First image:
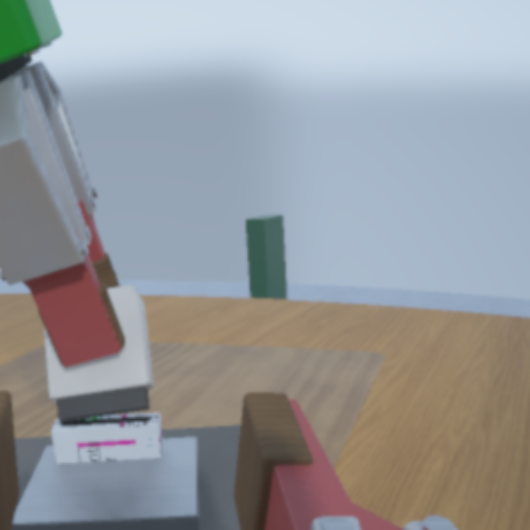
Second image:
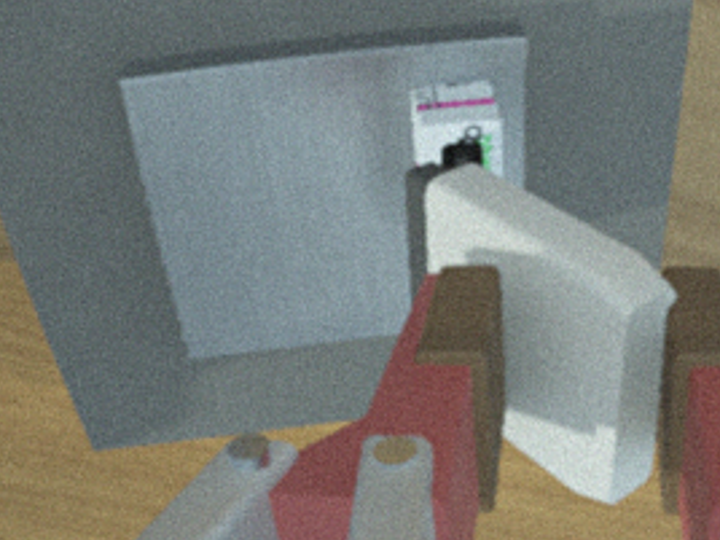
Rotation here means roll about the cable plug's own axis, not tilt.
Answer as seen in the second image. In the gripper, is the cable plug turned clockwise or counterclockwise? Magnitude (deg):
clockwise, 4 degrees

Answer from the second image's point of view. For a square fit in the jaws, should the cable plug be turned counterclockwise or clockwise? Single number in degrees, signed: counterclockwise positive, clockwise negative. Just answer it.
4

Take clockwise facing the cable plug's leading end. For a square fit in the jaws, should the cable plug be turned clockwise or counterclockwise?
clockwise
